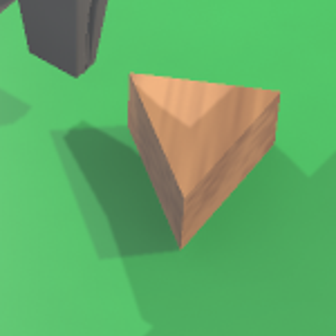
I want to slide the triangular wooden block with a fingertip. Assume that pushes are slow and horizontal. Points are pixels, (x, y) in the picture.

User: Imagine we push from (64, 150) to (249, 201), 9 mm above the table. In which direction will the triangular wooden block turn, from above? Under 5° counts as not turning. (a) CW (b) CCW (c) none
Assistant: b
